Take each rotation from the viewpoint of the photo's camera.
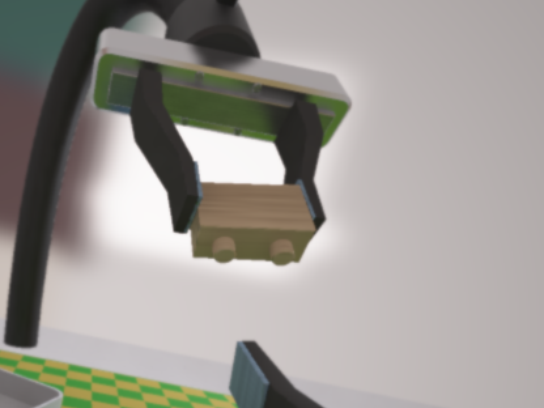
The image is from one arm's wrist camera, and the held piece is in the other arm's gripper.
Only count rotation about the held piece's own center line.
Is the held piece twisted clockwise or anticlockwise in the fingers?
Anticlockwise
